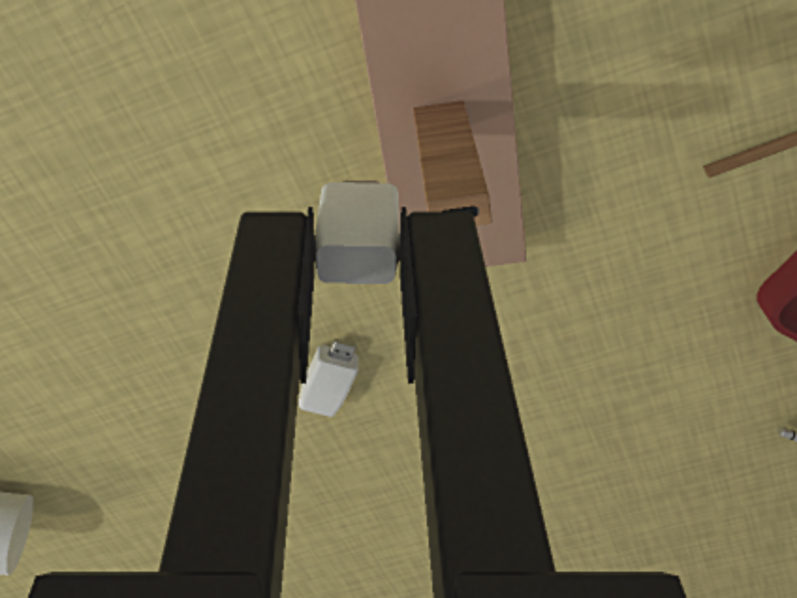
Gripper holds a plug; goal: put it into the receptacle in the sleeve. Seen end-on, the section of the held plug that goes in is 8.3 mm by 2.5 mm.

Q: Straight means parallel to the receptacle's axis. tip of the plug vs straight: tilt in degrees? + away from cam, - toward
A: +7.2°
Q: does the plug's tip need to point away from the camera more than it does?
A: no
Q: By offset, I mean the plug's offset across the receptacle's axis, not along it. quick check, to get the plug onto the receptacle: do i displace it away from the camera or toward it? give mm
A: away from the camera, 15.6 mm
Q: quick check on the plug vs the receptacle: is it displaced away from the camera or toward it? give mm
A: toward the camera, 15.6 mm
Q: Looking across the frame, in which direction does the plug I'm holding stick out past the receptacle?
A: To the left.
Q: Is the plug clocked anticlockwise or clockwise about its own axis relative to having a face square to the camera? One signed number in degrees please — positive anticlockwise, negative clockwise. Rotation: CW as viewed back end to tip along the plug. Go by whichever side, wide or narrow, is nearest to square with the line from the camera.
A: 2.8
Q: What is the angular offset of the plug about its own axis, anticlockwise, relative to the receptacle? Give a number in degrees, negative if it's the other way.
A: -9.4
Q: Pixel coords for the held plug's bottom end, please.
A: (360, 185)
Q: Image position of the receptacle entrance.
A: (459, 213)
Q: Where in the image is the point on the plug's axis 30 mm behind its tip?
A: (356, 261)
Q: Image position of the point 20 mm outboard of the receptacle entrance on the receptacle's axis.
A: (471, 271)
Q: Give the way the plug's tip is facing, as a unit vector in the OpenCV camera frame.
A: [0.03, -0.33, 0.94]
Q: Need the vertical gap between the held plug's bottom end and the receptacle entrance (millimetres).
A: 8.2 mm
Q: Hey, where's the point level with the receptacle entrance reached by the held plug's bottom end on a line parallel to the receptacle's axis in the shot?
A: (360, 164)
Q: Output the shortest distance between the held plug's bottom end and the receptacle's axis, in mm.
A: 25.8 mm
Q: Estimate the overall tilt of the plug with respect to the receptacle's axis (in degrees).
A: 7.3°
